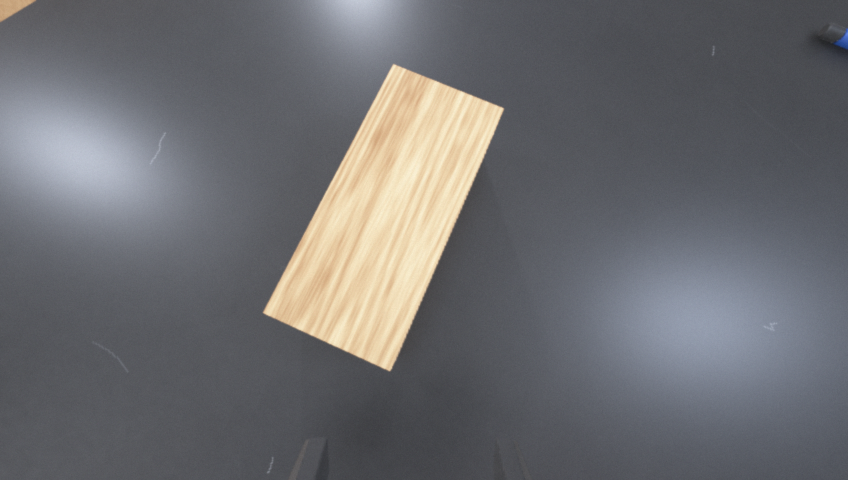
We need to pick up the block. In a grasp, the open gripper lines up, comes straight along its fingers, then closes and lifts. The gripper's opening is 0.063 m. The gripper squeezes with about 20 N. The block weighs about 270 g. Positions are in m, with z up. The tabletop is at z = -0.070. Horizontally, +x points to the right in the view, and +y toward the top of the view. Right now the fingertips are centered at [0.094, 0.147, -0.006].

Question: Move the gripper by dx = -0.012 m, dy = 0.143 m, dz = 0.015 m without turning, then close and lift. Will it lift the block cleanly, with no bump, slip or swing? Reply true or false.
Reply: false
